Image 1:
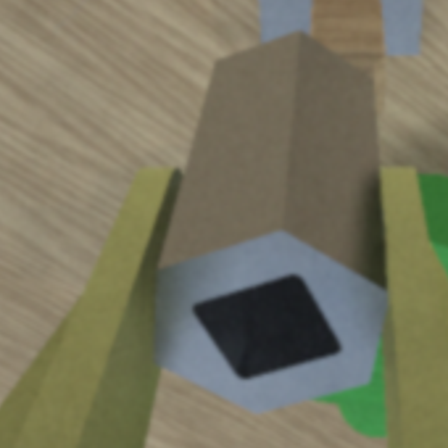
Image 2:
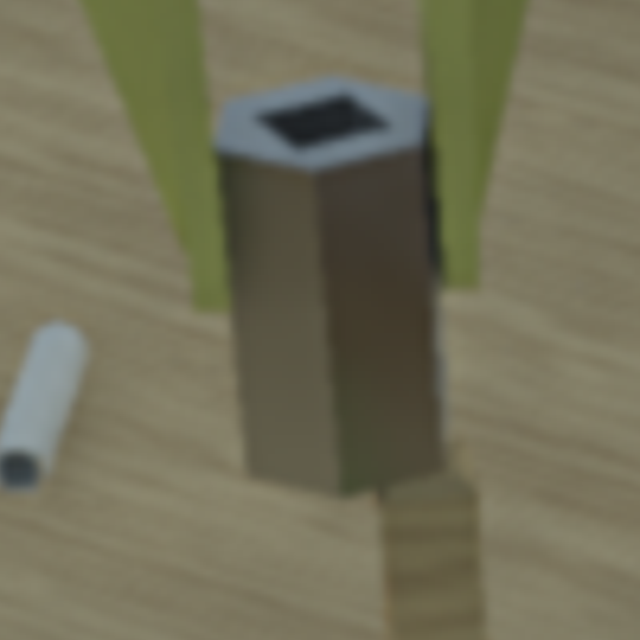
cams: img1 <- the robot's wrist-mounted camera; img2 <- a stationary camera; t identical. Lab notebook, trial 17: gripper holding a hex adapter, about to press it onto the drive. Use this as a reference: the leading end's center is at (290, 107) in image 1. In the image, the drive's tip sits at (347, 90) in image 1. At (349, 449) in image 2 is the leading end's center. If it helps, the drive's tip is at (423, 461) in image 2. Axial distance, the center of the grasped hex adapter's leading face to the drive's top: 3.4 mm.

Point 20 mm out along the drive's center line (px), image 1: (348, 168)
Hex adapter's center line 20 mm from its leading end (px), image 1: (282, 185)
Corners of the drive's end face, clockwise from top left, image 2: (379, 445), (460, 437), (468, 477), (385, 485)
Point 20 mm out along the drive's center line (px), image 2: (413, 323)
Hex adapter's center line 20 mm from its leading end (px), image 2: (338, 307)
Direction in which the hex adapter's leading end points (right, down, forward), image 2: [0.00, 0.88, 0.48]
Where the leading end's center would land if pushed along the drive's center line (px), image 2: (351, 472)
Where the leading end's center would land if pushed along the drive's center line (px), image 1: (291, 95)
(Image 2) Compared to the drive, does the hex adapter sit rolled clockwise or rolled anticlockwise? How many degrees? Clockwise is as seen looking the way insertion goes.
22 degrees anticlockwise
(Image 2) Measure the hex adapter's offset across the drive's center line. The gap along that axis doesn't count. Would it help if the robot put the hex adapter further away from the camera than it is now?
Yes
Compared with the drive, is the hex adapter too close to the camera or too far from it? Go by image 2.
Too close
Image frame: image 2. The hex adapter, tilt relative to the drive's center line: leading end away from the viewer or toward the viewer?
Toward
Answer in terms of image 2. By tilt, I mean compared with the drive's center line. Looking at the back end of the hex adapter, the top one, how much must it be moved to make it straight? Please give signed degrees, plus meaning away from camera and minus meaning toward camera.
-2°
